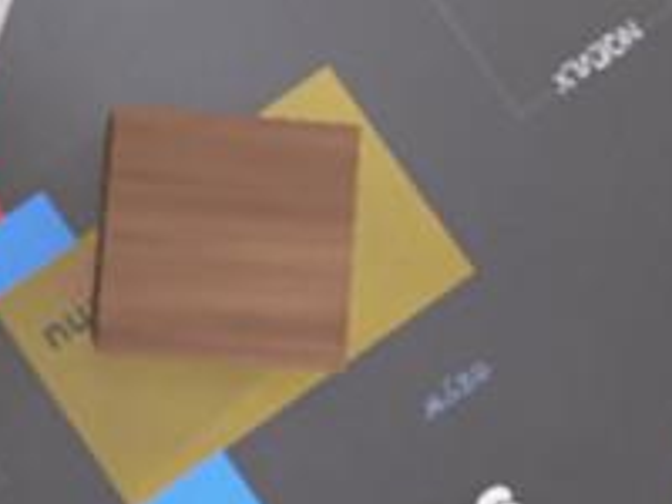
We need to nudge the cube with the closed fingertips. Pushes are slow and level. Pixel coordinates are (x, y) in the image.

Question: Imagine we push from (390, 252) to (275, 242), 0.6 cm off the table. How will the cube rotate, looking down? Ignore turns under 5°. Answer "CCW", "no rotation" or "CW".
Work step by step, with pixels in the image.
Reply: In the image, it goes mostly left.
The center of mass is at (213, 237). Projected to the push's height, it's at (203, 237).
The push's line passes through the center of mass.
Pushing left, through the center of mass, slides it with almost no turn.
Answer: no rotation
